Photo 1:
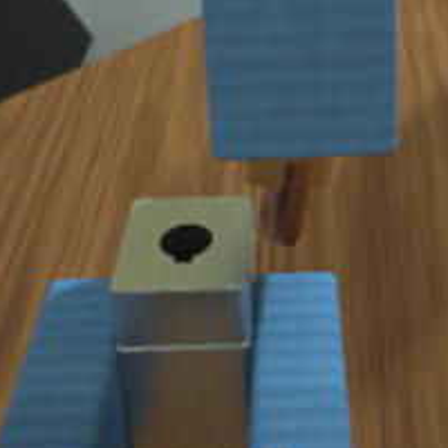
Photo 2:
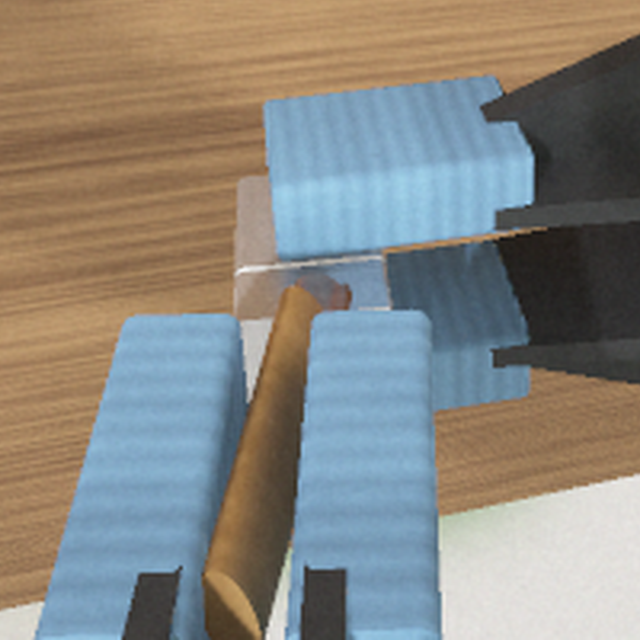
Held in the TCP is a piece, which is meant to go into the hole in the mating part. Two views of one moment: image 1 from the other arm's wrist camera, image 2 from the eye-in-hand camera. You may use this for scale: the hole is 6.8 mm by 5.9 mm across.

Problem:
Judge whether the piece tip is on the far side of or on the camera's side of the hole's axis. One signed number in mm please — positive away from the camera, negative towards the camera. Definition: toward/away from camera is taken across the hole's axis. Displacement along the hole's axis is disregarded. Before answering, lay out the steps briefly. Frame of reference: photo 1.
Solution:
Photo 1: tip at (279, 232), hole at (186, 240)
Photo 2: tip at (317, 295), hole at (316, 369)
Let g be the gap along the axis, d the offset away from photo 1's camera, and s the offset to the right in photo 1
s ≈ 10.4 mm
In photo 1 it looks -0.4 mm out along the axis: 0.79 g + 0.61 d - 0.04 s = -0.4
In photo 2 it looks 0.5 mm across the axis (right is positive): -1.0 d - 0.09 s = 0.5
Solving: g = 1.1 mm, d = -1.4 mm
So: -1.4

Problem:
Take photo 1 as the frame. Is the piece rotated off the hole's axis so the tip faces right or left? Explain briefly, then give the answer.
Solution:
Tip at (279, 232)
10 mm back along its center line: (293, 147)
If it were straight, that would be at (277, 154)
The difference has a component of 17.0 px right
At about 9.28 px/mm, that's 17.0 / 9.28 = 1.8 mm
Its tail end leans asin(1.8 / 10) = 10° that way, so its tip points left
So: Left

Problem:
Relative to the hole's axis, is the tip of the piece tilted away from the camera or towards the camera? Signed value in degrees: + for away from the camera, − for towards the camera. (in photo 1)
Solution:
-10

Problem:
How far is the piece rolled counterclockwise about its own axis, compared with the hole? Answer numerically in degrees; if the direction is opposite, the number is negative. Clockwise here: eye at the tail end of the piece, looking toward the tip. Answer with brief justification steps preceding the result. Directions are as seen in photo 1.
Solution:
Across its tip, its midline runs from (257, 232) to (301, 232)
Matched to the hole, that would run from (256, 229) to (302, 235)
So it's rolled about 16° counterclockwise
So: 16
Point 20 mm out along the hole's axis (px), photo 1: (174, 80)
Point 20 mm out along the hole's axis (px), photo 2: (327, 545)
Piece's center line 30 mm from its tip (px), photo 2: (254, 528)
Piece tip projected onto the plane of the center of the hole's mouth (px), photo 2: (317, 287)
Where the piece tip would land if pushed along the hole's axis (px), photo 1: (279, 240)

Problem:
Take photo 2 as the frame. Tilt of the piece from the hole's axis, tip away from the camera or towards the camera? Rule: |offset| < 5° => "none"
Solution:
Away

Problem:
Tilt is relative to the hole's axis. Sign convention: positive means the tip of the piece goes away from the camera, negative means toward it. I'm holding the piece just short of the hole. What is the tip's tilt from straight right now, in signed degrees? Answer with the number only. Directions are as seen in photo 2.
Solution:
10
